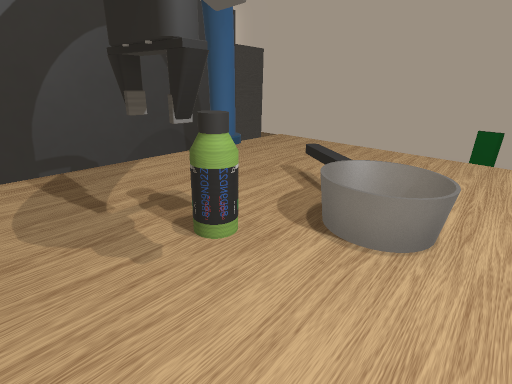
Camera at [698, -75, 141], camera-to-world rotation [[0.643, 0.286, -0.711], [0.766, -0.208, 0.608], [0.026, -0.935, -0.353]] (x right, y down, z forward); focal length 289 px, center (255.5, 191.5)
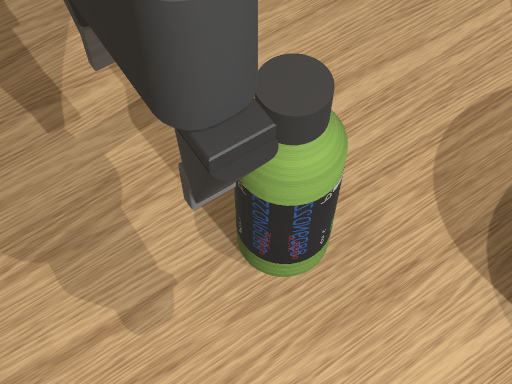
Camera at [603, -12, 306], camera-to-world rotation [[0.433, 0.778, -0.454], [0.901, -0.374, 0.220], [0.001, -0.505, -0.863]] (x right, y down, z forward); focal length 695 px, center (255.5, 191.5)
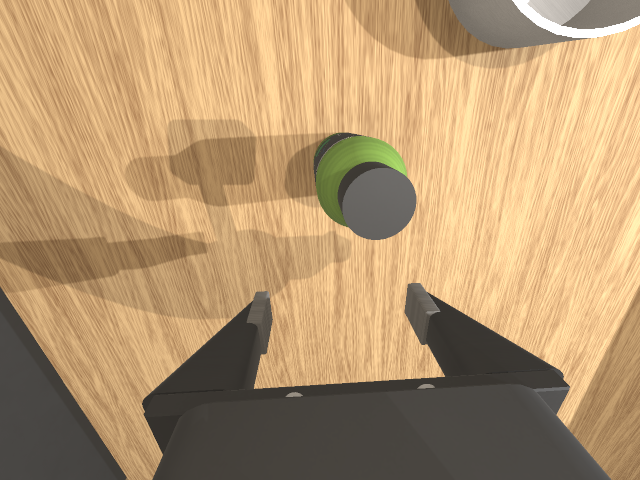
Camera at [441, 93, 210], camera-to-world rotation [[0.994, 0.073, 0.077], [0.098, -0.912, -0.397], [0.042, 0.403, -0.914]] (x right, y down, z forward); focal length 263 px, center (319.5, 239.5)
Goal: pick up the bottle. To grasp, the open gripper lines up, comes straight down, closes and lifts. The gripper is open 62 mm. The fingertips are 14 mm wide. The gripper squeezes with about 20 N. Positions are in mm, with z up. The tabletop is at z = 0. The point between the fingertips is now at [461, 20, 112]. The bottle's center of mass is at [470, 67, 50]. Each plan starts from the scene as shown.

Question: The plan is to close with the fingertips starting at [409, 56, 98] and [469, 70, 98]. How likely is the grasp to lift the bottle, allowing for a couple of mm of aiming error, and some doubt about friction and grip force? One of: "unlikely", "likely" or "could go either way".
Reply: unlikely

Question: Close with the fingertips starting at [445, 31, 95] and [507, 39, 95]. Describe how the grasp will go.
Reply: The fingers miss it, and close on air.

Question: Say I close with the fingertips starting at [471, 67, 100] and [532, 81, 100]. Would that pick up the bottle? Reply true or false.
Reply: false

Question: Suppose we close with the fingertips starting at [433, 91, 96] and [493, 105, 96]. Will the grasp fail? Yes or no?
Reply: Yes

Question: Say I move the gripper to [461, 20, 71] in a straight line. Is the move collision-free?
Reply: Yes.
